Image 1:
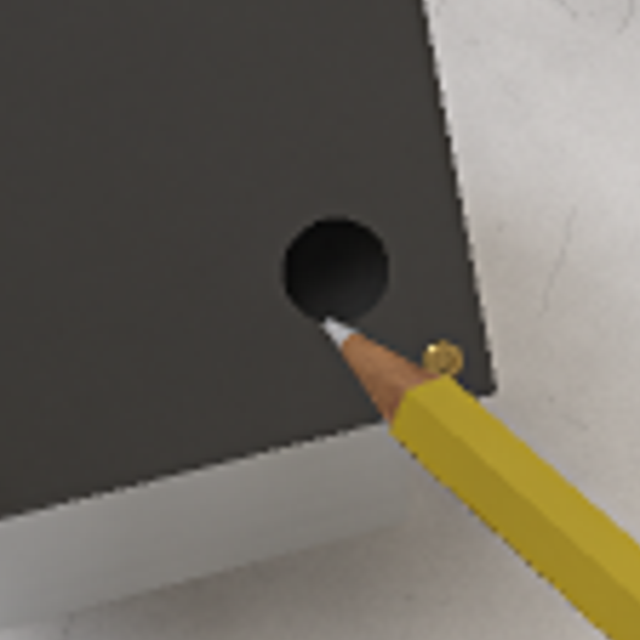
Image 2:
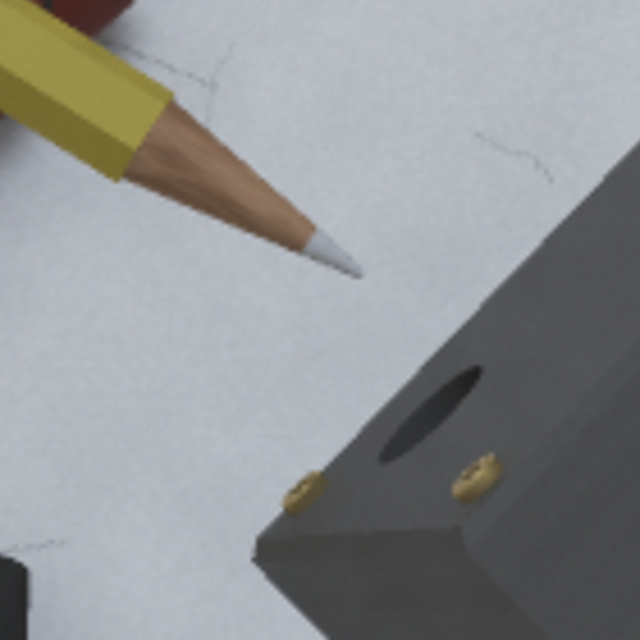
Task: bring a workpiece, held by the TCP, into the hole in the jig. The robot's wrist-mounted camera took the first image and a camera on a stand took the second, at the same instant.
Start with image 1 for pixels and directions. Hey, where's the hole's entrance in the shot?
[336, 271]

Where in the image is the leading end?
[327, 323]

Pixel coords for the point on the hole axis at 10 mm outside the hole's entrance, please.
[363, 297]

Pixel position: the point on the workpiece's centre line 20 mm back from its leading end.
[434, 420]

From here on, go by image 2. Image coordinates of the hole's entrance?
[430, 414]

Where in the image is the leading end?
[363, 275]

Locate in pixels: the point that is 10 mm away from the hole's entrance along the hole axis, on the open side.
[340, 320]

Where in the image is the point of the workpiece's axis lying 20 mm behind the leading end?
[138, 133]

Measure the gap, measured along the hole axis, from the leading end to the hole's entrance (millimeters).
11

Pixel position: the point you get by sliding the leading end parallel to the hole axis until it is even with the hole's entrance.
[460, 378]

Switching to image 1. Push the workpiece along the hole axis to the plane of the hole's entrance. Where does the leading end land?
[299, 293]

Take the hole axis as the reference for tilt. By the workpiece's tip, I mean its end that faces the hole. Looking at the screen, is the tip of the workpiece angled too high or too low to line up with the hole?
Too high

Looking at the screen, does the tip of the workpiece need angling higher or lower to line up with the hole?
Lower

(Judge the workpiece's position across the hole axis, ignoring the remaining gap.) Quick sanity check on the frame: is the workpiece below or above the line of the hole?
Below

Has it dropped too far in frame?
Yes

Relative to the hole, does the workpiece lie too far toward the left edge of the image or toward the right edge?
It lies too far toward the left edge.

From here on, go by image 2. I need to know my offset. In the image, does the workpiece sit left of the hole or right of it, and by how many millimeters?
Right of it, 4 mm

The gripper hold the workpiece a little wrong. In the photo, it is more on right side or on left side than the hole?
Right side
